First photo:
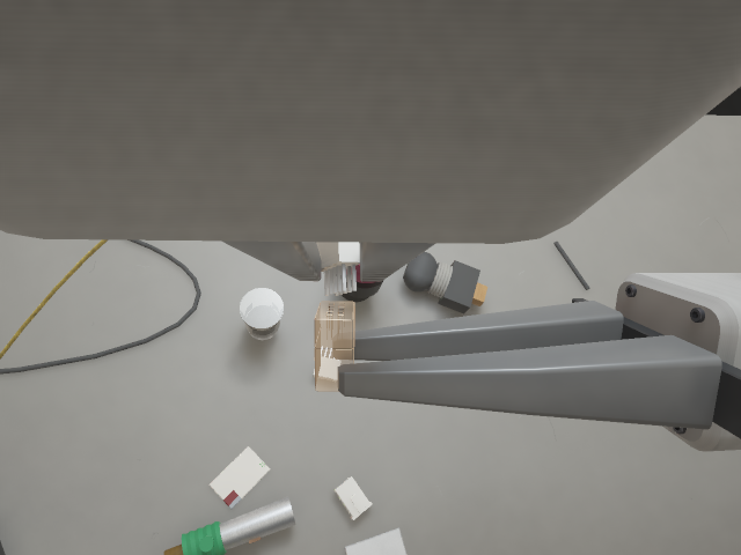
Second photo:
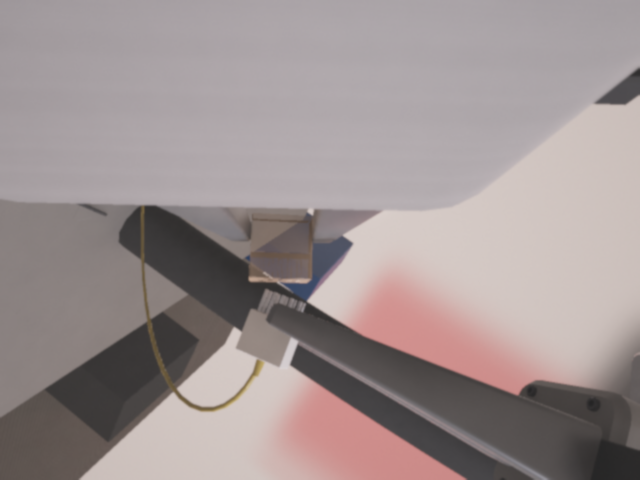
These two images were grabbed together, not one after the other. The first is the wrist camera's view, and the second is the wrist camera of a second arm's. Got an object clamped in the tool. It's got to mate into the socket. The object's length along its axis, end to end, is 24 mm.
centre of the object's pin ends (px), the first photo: [340, 293]
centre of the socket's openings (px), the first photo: [335, 309]
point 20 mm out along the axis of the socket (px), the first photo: [335, 249]
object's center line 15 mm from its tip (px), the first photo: [338, 247]
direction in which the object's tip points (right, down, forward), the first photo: [0.05, 0.99, -0.13]
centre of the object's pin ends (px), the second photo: [285, 296]
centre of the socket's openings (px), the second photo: [279, 280]
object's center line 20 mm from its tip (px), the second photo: [265, 348]
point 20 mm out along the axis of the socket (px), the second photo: [278, 335]
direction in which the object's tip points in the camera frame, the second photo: [0.35, -0.92, 0.19]
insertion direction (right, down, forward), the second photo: [0.01, -0.98, 0.21]
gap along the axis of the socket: 6 mm
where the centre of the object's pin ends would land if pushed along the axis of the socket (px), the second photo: [286, 280]
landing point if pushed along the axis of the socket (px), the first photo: [340, 311]

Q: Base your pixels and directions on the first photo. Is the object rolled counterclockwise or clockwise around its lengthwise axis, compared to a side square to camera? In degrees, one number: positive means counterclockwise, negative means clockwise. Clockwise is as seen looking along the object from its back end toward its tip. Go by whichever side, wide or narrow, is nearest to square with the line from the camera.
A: +24

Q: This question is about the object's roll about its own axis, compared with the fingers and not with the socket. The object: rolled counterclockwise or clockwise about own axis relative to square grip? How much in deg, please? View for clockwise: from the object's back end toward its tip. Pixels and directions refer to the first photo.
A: counterclockwise, 26°

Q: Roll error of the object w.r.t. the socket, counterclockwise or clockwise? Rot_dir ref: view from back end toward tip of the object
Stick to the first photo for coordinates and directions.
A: counterclockwise

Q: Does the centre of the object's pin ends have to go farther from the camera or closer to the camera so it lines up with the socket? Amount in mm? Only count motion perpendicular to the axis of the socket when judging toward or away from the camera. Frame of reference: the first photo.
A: farther, 2 mm

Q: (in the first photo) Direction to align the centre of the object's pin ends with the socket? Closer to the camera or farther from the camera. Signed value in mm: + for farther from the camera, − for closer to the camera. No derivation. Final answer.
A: +2

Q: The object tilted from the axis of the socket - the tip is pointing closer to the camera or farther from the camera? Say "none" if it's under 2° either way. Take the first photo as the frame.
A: closer

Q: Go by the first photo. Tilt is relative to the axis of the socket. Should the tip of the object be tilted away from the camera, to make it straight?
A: Yes

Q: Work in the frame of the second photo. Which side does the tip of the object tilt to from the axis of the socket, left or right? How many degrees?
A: right, 20°

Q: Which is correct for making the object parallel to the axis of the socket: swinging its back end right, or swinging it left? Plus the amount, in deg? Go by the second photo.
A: right, 20°

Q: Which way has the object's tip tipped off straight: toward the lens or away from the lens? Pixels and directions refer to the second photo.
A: Toward the lens, by 2°.

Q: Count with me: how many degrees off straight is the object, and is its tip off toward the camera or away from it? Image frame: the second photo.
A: 2 degrees, toward the camera.
